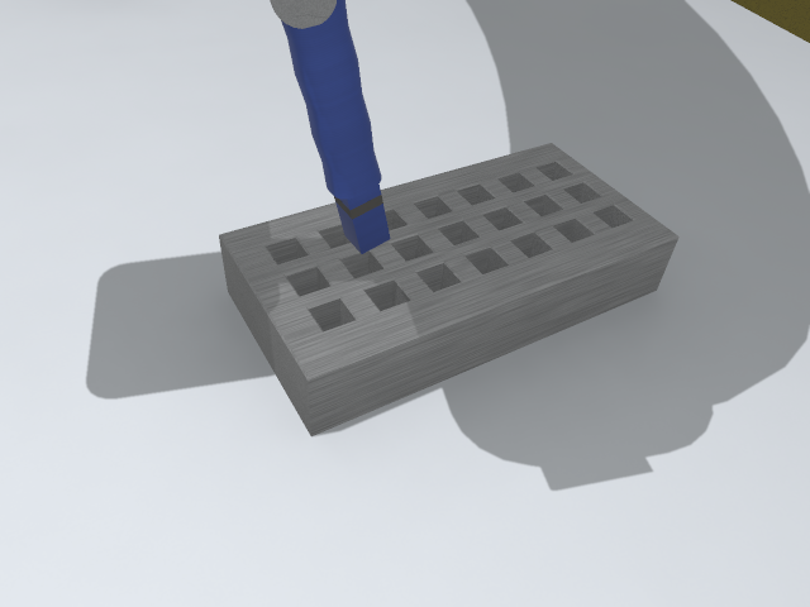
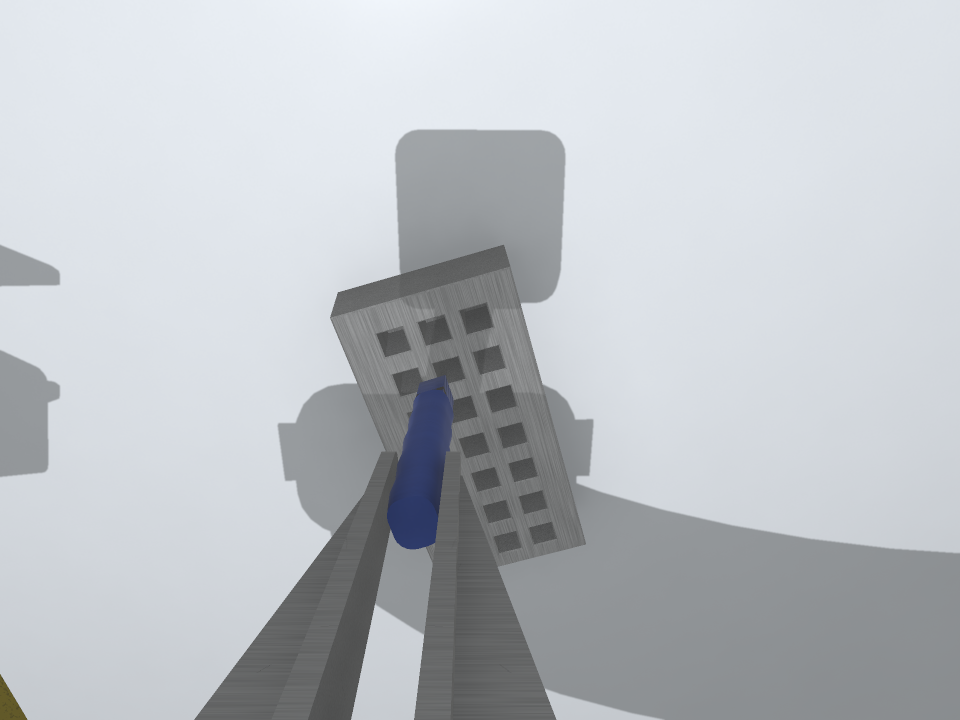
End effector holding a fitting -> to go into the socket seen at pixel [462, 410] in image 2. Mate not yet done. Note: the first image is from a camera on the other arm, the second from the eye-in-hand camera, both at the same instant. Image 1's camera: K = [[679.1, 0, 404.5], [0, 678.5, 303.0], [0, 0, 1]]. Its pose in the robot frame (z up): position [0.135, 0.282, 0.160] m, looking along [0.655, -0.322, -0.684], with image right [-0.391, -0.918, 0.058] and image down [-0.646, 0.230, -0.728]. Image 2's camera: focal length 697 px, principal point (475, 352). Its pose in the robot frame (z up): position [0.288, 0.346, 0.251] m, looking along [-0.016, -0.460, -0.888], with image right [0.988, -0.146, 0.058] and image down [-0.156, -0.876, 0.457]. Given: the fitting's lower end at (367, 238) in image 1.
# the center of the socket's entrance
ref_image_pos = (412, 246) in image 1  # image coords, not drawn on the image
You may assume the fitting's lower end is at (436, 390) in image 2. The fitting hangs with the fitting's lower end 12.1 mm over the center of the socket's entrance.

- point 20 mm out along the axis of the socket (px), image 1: (416, 189)
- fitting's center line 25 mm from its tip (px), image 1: (349, 163)
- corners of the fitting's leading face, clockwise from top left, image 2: (420, 382), (444, 375), (452, 398), (428, 405)
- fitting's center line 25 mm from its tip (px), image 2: (432, 416)
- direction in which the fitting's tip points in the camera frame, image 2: [0.00, -0.26, 0.97]
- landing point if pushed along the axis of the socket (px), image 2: (436, 373)
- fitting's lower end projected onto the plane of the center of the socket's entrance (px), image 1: (366, 272)
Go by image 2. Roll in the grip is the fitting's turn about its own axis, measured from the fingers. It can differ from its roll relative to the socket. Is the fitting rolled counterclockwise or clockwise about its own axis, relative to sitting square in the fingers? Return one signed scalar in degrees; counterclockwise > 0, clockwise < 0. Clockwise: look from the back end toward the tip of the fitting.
18
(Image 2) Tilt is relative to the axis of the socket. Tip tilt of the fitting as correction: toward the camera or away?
As correction, the tip should be tilted 12° toward the camera.
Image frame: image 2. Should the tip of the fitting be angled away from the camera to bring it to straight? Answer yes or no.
no
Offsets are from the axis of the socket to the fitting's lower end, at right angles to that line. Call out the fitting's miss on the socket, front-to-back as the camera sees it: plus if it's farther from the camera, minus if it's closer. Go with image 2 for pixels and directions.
-15.8 mm
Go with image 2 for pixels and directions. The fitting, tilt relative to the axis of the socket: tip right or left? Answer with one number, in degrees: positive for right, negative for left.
3
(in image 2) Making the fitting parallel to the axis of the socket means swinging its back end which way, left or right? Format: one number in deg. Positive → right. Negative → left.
3
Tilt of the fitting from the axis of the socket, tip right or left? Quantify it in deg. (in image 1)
11° right
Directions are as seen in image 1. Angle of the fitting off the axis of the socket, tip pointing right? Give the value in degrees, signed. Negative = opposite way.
11
